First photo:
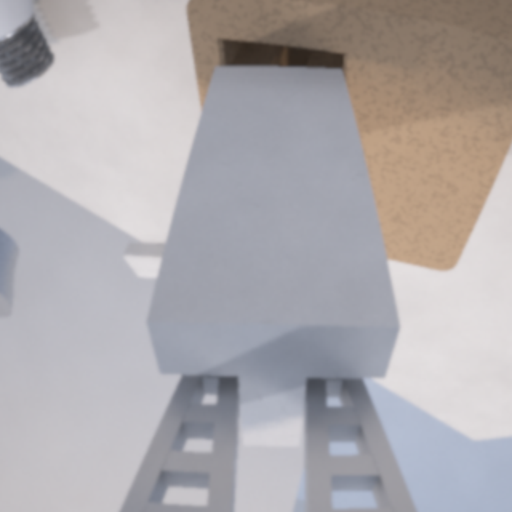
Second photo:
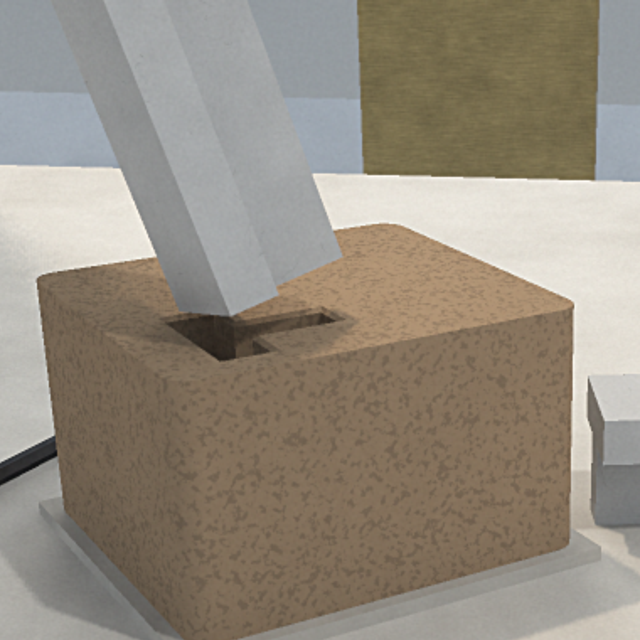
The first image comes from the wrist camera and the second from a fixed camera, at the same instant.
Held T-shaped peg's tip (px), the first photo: [277, 121]
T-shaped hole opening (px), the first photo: [281, 95]
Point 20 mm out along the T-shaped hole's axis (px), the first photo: [262, 141]
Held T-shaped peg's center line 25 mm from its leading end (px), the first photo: [276, 169]
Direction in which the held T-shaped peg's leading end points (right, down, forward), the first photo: [0.02, -0.75, 0.66]
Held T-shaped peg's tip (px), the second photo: [270, 284]
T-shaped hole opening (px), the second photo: [262, 325]
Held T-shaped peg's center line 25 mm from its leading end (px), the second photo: [226, 173]
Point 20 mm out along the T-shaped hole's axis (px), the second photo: [257, 234]
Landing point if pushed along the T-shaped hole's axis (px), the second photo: [272, 322]
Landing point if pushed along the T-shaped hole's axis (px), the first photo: [284, 103]

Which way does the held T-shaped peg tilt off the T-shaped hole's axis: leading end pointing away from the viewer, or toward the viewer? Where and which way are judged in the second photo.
Toward

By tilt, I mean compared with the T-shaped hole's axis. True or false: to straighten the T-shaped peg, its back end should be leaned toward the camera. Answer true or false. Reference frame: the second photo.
true

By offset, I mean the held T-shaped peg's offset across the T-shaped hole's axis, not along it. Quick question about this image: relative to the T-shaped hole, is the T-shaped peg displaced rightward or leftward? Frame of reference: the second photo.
It's displaced rightward.

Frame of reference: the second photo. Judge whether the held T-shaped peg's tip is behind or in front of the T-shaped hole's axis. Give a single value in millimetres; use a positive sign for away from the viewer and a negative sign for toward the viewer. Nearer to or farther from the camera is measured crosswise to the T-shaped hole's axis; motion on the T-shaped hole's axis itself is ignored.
1.9

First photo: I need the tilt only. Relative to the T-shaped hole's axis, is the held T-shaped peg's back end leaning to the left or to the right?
Right

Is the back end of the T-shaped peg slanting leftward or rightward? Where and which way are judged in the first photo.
It slants rightward.
